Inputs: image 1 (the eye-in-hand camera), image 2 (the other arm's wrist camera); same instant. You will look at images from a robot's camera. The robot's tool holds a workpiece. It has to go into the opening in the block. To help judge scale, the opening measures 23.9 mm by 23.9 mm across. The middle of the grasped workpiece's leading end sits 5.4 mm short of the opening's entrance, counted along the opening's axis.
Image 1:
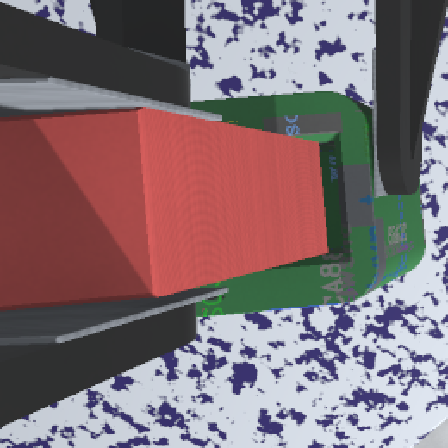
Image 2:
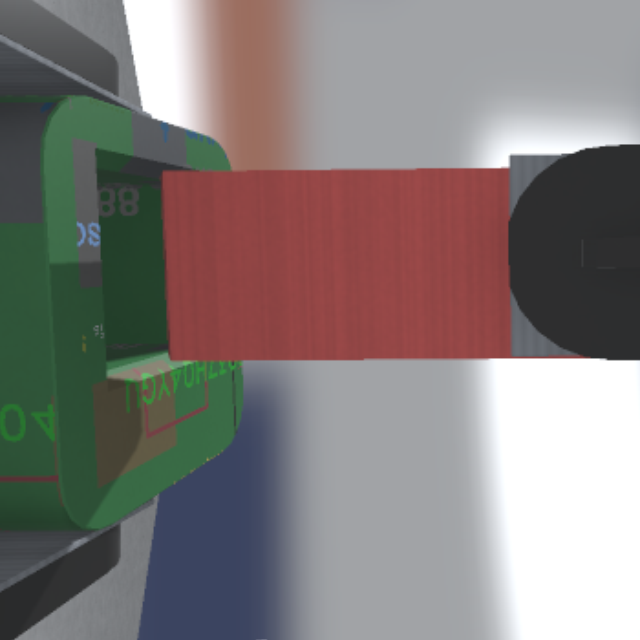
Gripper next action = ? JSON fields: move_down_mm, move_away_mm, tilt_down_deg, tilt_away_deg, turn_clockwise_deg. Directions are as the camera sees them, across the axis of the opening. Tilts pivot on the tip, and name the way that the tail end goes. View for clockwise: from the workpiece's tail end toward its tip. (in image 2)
{"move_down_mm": 0.3, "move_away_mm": 0.0, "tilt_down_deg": 0, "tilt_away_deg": 0, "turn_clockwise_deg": 0}
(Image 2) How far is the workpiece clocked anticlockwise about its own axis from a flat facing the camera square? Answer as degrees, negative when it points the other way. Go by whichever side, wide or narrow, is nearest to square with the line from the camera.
1
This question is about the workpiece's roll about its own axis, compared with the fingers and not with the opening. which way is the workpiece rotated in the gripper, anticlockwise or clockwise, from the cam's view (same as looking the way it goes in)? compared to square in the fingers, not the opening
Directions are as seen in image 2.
anticlockwise
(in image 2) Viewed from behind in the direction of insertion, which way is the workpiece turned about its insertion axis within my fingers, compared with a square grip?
Anticlockwise
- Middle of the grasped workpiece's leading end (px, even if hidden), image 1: (268, 202)
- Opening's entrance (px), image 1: (278, 202)
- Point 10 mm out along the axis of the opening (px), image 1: (256, 202)
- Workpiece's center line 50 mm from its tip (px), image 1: (92, 208)
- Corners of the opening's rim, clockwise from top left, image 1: (215, 149), (331, 140), (341, 253), (225, 264)
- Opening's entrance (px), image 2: (166, 267)
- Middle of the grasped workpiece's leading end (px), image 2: (206, 264)
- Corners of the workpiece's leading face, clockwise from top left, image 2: (160, 177), (237, 190), (243, 332), (168, 355)
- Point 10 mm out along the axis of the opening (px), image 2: (240, 266)
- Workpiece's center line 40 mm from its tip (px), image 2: (505, 261)
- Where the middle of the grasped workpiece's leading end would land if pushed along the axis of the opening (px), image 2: (166, 264)
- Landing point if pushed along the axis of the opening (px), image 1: (279, 201)
